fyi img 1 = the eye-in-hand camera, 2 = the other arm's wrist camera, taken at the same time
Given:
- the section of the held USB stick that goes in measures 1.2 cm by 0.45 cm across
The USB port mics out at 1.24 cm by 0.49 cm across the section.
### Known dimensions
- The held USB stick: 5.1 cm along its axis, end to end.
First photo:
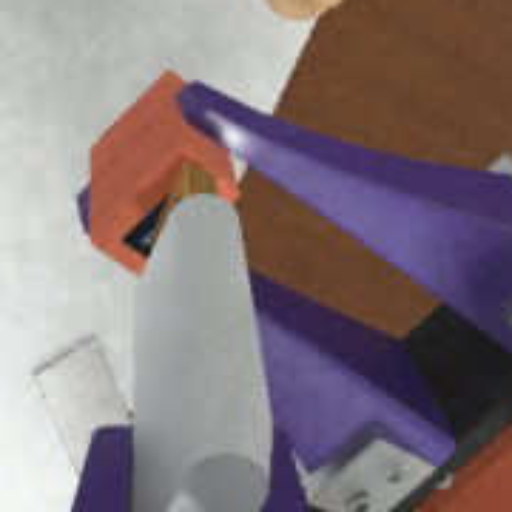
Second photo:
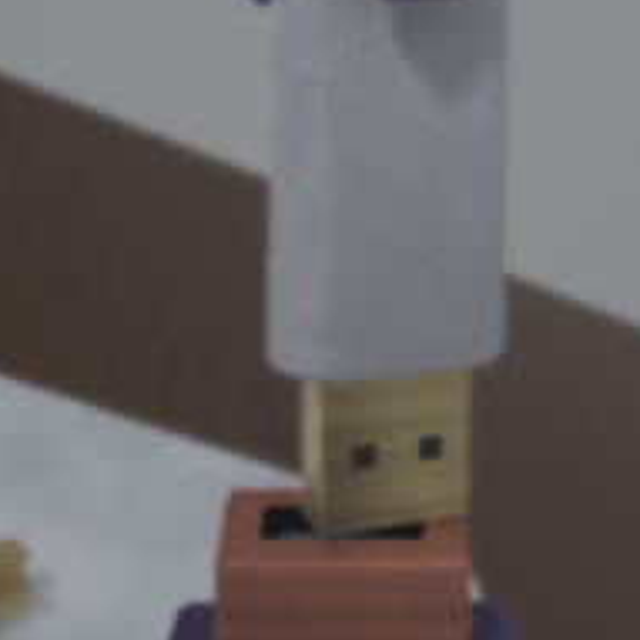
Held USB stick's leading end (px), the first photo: (182, 205)
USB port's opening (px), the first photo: (165, 219)
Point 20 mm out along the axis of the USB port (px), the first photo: (178, 323)
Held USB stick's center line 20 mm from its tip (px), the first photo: (188, 298)
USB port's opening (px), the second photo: (342, 522)
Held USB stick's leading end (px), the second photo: (385, 515)
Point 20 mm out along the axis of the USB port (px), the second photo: (342, 268)
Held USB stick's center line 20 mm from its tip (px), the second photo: (389, 254)
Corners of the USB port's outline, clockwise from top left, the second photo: (262, 505), (422, 504), (426, 539), (258, 540)
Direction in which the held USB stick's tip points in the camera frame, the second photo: [-0.01, 1.00, 0.02]
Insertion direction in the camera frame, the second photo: [0.00, 0.99, 0.11]
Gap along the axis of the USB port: 0.5 mm
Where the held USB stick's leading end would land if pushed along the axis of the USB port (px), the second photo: (385, 521)
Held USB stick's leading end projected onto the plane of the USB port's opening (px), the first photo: (182, 203)

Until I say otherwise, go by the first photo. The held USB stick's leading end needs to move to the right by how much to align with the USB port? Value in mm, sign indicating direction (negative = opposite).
-2.5

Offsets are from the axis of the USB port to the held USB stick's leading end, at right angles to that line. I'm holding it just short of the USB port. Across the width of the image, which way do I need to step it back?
To the left.

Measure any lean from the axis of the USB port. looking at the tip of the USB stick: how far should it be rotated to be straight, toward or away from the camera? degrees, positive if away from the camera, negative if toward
-4°

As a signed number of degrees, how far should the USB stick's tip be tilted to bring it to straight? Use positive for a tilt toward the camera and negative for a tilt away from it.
+4°

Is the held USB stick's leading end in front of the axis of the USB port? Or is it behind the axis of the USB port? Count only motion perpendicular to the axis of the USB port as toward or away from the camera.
In front

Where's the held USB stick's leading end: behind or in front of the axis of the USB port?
In front

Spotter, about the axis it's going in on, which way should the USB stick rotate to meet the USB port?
Clockwise

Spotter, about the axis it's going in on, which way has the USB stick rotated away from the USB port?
Counterclockwise

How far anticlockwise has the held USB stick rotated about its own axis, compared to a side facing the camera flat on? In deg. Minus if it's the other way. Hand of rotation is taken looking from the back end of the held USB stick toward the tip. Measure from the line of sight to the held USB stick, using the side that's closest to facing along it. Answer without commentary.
-27

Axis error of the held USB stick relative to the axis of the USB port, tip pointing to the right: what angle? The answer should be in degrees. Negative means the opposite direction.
3

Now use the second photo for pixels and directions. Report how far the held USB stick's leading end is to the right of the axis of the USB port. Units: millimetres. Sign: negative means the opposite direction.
3.2

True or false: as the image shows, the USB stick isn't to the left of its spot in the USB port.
True
